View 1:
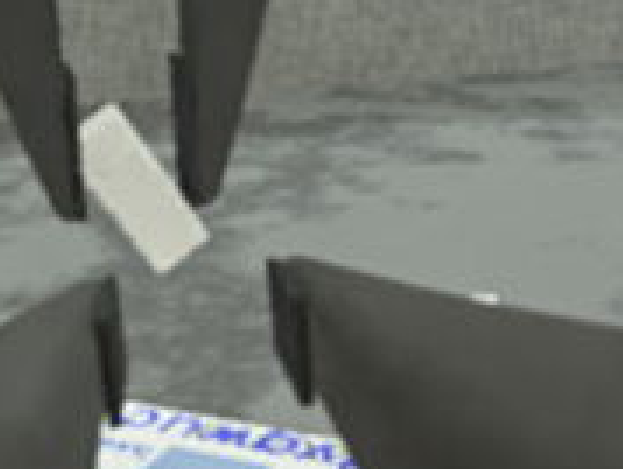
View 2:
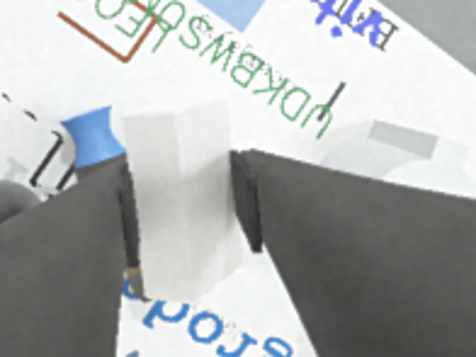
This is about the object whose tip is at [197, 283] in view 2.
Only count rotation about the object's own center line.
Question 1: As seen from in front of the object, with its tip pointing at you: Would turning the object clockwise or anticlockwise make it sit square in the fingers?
Clockwise
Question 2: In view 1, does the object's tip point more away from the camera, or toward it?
Toward
